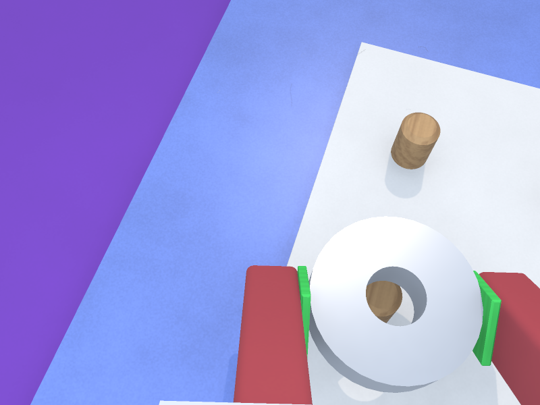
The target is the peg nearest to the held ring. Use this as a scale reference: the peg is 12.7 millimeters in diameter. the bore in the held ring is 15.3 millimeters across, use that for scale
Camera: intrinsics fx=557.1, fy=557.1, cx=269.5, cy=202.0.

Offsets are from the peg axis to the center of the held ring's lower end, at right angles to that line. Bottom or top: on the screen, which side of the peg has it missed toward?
bottom
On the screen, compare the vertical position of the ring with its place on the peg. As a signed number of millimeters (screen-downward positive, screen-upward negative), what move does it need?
-5.1 mm
